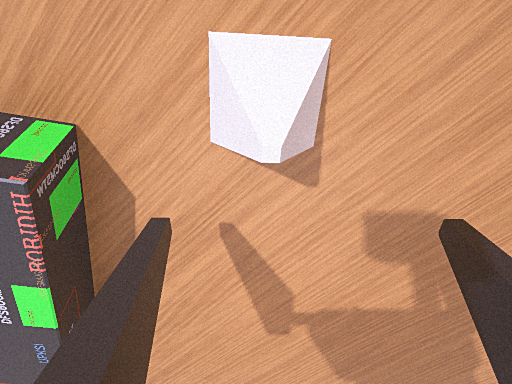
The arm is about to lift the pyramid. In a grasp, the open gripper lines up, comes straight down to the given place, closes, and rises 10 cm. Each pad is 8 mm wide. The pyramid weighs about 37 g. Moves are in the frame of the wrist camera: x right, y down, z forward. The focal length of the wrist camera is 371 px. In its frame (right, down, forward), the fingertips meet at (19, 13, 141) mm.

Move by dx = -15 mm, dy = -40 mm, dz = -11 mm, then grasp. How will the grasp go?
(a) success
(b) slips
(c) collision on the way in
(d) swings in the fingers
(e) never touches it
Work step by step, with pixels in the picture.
Open fingertips: (119, 113) and (412, 115)
Their height above the table: 28 mm
Way in: clear.
The fingers overlap it by 21 mm from their tips.
Width at the pads: 23 mm
Once gripped, the pads press on it about 25° from head-on.
Weight: about 37 g
Center of mass: (267, 108), 4 mm horizontally from the middle of where it's gripped
The pads can hold that.
Answer: a
